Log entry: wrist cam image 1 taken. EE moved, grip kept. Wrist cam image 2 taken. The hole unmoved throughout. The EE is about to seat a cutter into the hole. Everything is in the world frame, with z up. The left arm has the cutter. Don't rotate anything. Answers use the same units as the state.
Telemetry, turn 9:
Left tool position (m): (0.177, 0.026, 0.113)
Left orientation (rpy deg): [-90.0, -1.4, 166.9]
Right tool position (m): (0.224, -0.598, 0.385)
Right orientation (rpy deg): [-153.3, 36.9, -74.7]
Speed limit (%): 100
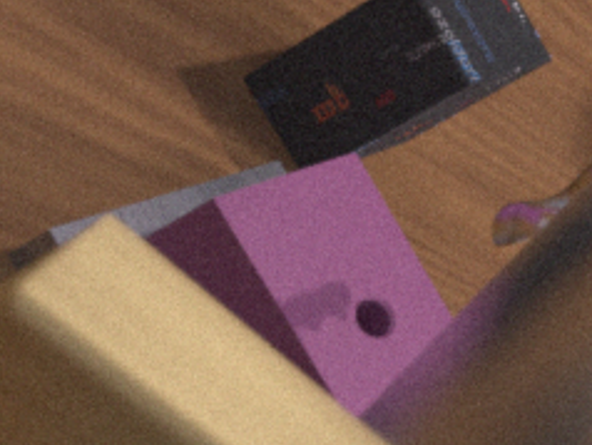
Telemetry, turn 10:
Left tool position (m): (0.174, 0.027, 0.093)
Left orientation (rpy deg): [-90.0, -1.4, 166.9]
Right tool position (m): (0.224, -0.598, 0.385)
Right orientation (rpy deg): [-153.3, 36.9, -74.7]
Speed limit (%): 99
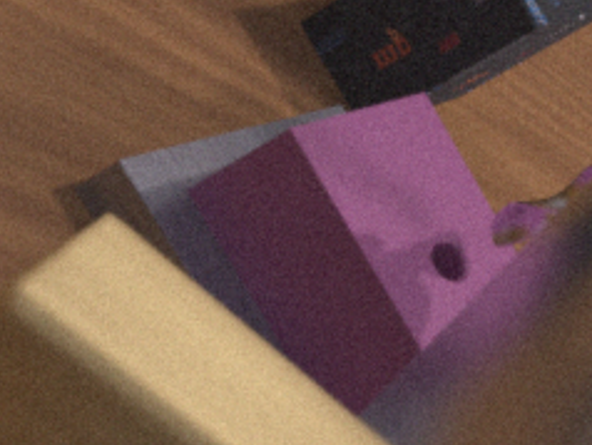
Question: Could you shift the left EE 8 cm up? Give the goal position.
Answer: (0.174, 0.027, 0.173)
